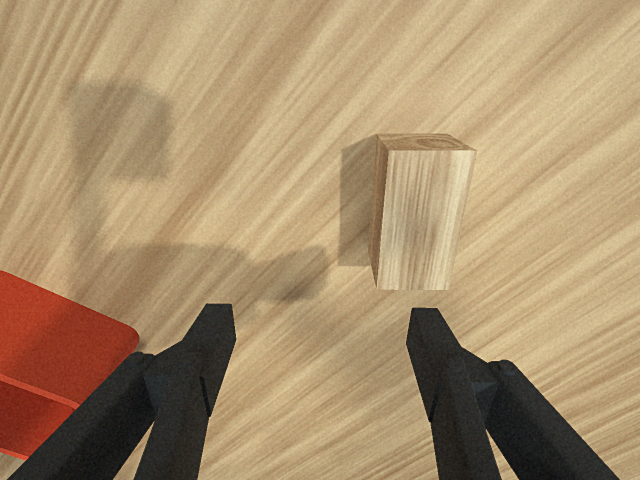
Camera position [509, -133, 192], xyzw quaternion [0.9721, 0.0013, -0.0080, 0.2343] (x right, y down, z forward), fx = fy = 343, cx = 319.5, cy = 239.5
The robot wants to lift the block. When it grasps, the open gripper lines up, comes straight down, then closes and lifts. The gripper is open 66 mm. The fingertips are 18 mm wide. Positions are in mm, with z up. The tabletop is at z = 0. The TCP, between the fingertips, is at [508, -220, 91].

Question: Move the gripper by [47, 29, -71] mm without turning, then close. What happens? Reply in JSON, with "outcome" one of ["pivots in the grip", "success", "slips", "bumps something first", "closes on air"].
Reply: {"outcome": "success"}

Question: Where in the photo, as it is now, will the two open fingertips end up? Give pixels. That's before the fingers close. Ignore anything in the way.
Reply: [350, 190] and [476, 192]

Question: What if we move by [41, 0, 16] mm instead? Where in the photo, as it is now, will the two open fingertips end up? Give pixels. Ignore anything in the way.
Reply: [344, 356] and [541, 360]

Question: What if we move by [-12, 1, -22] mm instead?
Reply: [218, 286] and [369, 289]
